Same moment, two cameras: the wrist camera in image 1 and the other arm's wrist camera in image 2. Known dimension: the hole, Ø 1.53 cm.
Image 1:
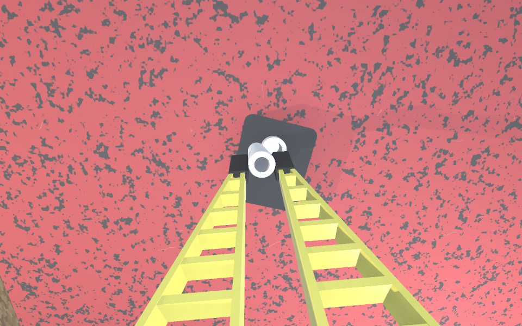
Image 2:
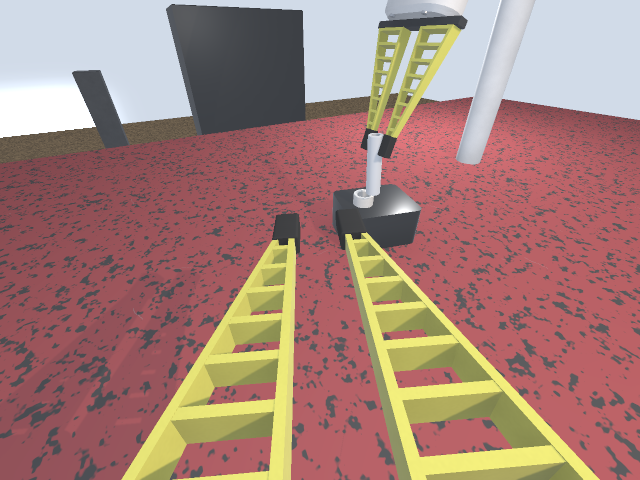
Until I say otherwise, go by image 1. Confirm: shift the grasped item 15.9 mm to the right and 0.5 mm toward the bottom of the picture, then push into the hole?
No. Tilt the grasped item's back end 3 deg toward the bottom of the picture, pivoting on its tip. Then make that move, and slide it straight in.

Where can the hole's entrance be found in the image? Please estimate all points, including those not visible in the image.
(273, 150)

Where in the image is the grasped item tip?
(256, 151)

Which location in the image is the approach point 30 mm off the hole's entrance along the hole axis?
(277, 156)

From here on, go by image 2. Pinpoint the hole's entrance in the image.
(363, 193)

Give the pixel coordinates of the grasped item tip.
(372, 192)

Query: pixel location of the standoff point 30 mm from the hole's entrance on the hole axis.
(366, 169)

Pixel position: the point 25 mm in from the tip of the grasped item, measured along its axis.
(373, 171)

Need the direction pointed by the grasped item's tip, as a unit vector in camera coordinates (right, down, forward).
[0.07, 0.83, 0.56]

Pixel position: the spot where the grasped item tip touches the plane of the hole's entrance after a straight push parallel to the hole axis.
(371, 199)

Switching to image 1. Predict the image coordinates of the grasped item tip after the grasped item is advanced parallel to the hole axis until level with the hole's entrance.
(256, 149)
